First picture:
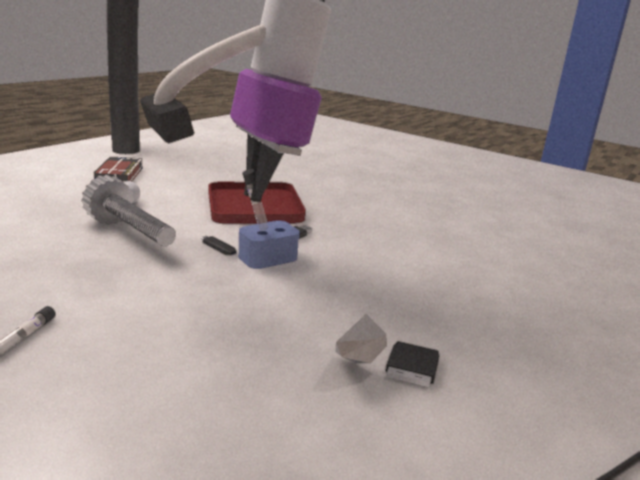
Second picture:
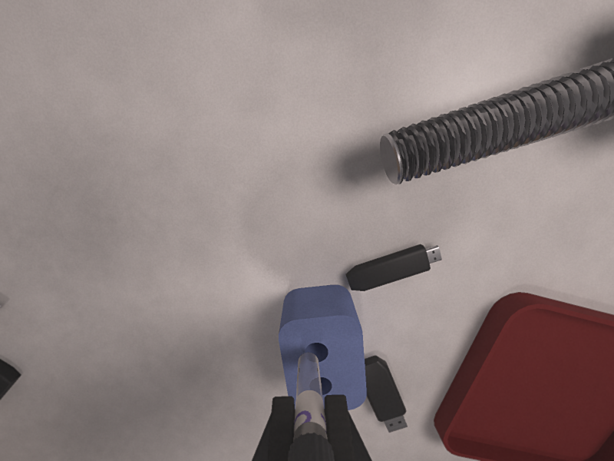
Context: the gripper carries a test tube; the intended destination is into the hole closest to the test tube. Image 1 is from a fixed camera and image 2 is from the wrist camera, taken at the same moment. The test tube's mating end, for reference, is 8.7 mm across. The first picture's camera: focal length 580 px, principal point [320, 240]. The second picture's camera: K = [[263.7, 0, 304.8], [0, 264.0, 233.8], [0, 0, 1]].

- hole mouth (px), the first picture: [262, 233]
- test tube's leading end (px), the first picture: [264, 228]
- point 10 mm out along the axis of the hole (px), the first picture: [262, 223]
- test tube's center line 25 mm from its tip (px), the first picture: [257, 205]
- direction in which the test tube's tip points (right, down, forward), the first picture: [0.19, 0.84, 0.51]
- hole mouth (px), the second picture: [316, 352]
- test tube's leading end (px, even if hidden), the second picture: [308, 361]
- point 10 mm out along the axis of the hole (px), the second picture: [317, 370]
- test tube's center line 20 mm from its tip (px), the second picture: [309, 388]
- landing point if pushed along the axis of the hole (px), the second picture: [308, 352]
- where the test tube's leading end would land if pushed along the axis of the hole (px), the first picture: [263, 234]
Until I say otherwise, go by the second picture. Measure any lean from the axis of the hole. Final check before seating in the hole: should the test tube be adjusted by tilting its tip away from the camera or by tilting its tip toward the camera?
It should be adjusted by tilting its tip 17° toward the camera.
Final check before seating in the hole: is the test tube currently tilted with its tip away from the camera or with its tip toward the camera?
It is tilted with its tip 17° away from the camera.
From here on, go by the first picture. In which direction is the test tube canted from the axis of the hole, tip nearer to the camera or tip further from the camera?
further
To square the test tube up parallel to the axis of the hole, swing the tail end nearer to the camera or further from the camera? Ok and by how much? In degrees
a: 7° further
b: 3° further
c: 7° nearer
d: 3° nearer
a
